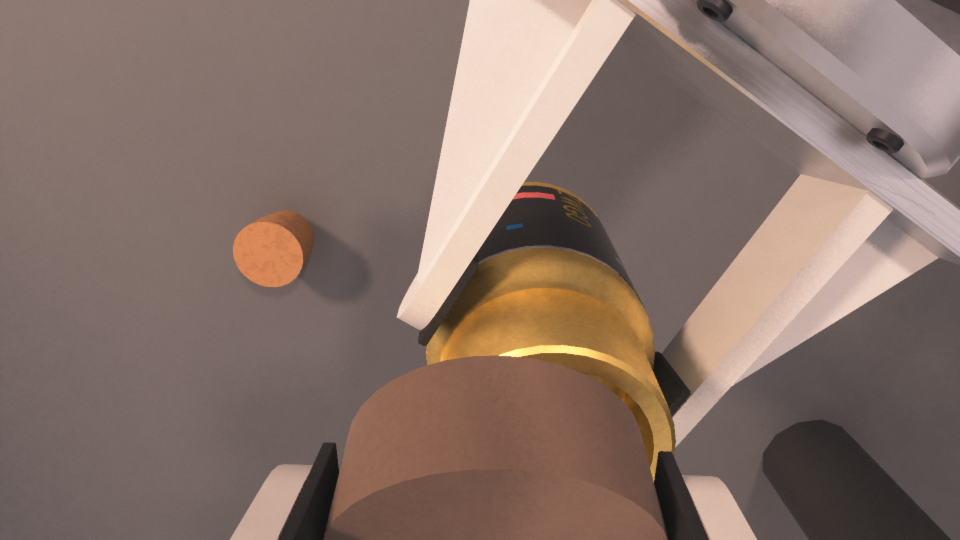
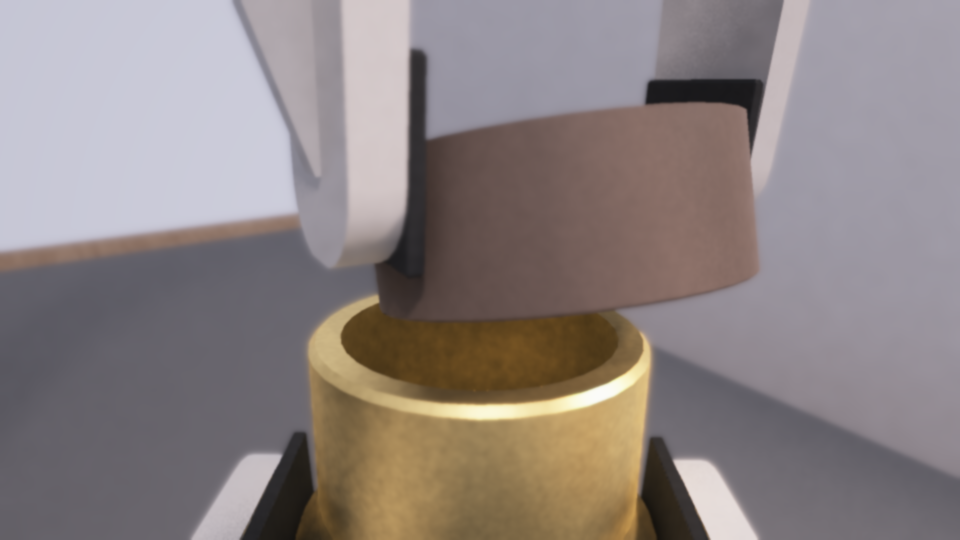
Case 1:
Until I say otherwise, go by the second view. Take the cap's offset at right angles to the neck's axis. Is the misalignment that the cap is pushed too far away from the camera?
Yes
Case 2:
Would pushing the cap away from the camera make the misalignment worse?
Yes
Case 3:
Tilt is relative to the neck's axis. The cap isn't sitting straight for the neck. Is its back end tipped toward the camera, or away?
Away
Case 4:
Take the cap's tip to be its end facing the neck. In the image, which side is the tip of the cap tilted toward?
Right
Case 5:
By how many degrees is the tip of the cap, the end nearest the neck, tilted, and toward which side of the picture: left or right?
8.7° to the right
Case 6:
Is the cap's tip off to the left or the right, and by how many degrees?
The right, 8.7°
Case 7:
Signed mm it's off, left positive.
-9.5 mm
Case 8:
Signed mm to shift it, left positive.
9.5 mm
